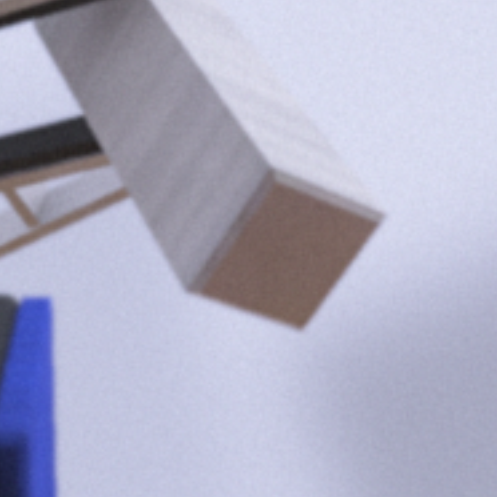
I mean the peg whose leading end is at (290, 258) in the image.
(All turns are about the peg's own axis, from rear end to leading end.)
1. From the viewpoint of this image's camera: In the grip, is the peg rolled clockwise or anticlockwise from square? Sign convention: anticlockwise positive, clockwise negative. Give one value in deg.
30

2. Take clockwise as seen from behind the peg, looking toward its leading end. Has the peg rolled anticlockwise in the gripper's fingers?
No
